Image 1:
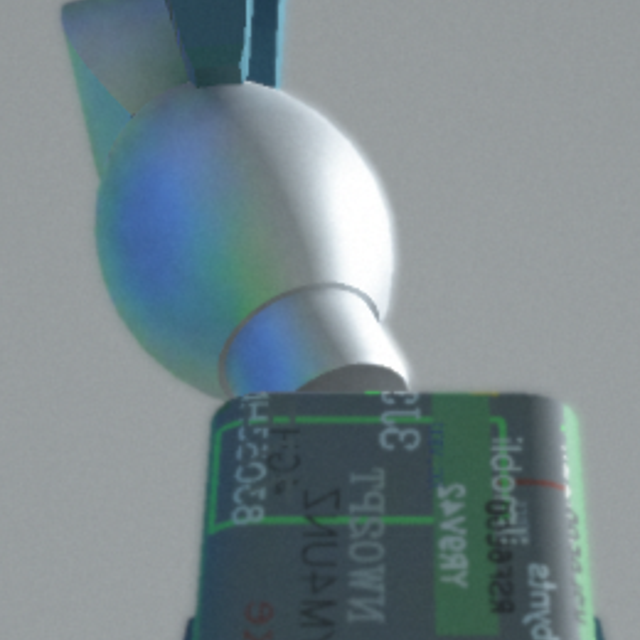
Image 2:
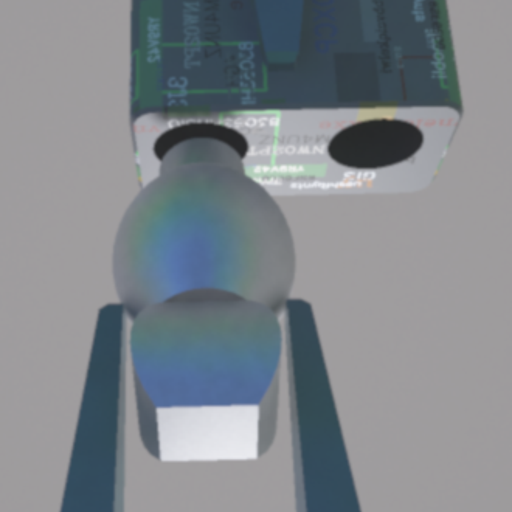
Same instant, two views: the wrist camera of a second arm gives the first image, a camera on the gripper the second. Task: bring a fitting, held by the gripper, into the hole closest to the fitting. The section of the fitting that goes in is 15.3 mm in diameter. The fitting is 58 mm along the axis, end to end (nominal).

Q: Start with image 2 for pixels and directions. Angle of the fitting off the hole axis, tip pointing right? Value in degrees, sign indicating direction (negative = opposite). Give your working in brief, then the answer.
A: Tip at (201, 172)
50 mm back along its center line: (207, 386)
If it were straight, that would be at (208, 451)
The difference has a component of 0.1 px right
At about 6.81 px/mm, that's 0.1 / 6.81 = 0.0 mm
Its back end leans asin(0.0 / 50) = 0° that way
Final answer: 0

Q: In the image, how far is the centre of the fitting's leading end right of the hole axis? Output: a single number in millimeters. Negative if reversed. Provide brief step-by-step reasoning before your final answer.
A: Tip at (201, 172), hole at (201, 148)
Gap along the axis ≈ 6.1 mm
Pushed straight in, it lands at (201, 142)
Its miss has a component of 0.3 px right
Scale that way ≈ 5.53 px/mm
Offset = 0.3 / 5.53 = 0.1 mm
Final answer: +0.1

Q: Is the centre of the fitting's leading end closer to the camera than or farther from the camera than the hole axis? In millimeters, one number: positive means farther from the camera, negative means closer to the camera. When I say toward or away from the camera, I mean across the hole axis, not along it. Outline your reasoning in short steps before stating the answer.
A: Image 2: tip at (201, 172), hole at (201, 148)
Image 1: tip at (337, 419), hole at (358, 472)
Let g be the gap along the axis, d the offset away from image 2's camera, and s the offset to the right in image 2
s ≈ 0.1 mm
In image 2 it looks 4.1 mm out along the axis: 0.85 g + 0.52 d = 4.1
In image 1 it looks -2.0 mm across the axis (right is positive): 1.0 d + 0.03 s = -2.0
Solving: g = 6.0 mm, d = -2.0 mm
Final answer: -2.0

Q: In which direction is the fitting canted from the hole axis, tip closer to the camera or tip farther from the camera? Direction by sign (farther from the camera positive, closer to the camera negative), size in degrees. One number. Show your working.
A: If it were straight, the fitting would be seen about 60° from end-on
It's seen about 36° from end-on
Its back end leans 60 - 36 = 24° closer to the camera, so its tip points farther from the camera
Final answer: +24
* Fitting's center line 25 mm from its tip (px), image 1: (240, 238)
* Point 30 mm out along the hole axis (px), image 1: (361, 229)
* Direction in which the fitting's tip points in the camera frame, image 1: [0.41, 0.79, -0.46]
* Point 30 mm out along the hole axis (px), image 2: (204, 301)
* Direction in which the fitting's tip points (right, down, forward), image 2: [-0.03, -0.69, 0.73]
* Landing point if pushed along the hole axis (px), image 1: (336, 472)
